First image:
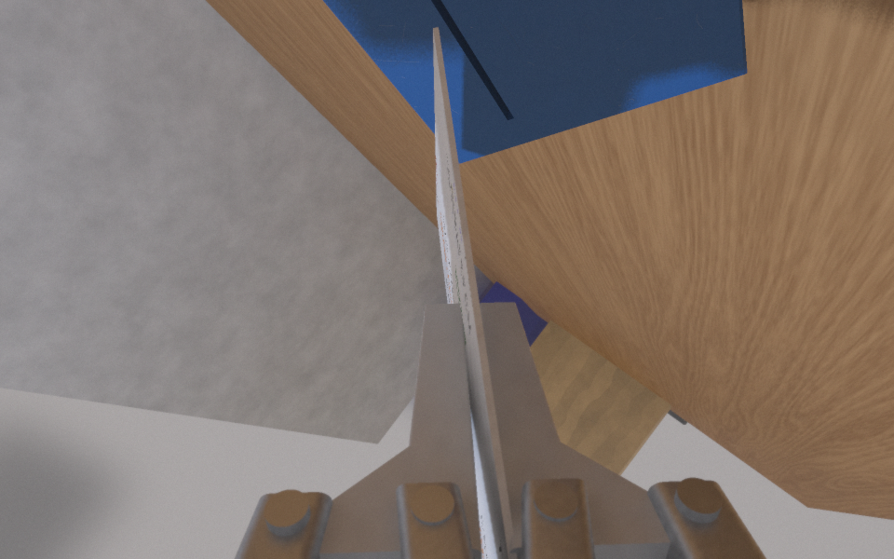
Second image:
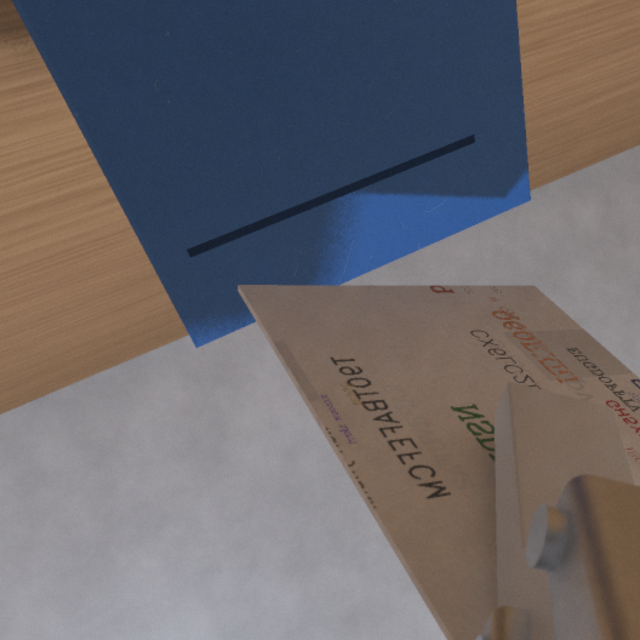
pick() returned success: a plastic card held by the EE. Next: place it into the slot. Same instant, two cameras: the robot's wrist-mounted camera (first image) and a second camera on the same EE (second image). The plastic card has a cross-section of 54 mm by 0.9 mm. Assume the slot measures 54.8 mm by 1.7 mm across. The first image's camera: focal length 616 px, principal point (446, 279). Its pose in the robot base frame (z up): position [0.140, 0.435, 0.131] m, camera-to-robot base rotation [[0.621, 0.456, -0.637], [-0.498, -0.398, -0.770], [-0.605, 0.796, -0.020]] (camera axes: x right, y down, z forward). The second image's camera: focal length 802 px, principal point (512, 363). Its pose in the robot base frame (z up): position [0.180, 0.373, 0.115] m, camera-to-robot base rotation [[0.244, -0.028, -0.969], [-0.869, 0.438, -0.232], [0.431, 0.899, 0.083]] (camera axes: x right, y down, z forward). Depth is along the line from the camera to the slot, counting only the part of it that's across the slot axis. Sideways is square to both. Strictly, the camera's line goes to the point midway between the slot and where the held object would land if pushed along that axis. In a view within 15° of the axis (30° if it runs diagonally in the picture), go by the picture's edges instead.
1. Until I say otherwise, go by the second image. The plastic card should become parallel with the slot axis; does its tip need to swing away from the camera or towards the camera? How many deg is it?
5 degrees towards
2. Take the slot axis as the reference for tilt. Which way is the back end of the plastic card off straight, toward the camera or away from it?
Toward the camera, by 5°.
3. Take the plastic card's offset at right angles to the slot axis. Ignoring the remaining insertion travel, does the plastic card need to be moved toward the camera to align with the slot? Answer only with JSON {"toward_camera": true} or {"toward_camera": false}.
{"toward_camera": true}
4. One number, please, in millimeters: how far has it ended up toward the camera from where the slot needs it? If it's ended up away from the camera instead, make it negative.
-7 mm
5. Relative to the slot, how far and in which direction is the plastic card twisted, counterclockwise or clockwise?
It's twisted 27° clockwise.
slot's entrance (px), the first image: (463, 44)
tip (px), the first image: (437, 137)
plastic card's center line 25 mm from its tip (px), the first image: (451, 245)
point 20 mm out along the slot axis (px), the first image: (468, 121)
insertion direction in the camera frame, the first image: [-0.03, -0.91, 0.41]
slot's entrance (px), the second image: (340, 192)
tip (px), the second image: (402, 287)
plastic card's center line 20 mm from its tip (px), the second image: (459, 350)
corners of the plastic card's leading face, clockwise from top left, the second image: (247, 284), (527, 284), (526, 289), (246, 289)
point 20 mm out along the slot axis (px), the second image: (390, 250)
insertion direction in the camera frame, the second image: [-0.53, -0.60, 0.60]
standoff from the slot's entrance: 21 mm
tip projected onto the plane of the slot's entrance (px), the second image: (350, 223)
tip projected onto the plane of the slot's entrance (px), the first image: (434, 56)
